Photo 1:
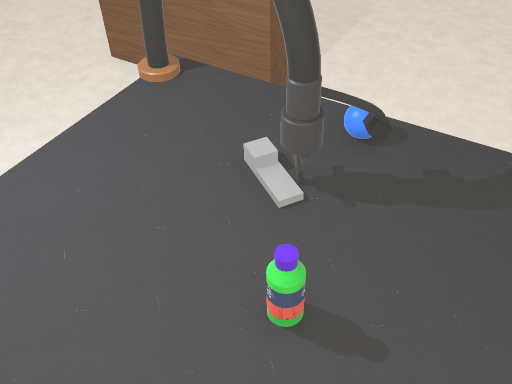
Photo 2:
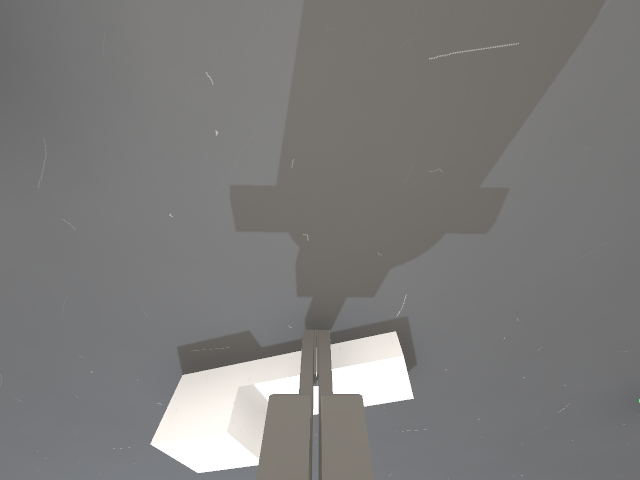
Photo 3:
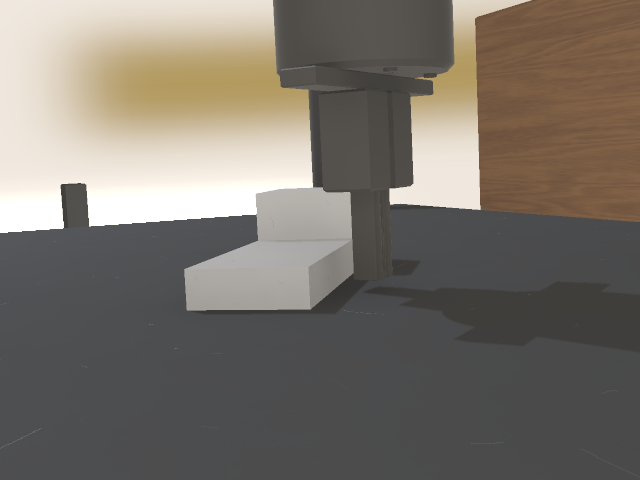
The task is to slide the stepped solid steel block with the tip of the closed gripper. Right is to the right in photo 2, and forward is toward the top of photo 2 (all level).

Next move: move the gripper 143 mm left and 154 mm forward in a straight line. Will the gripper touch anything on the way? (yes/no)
yes
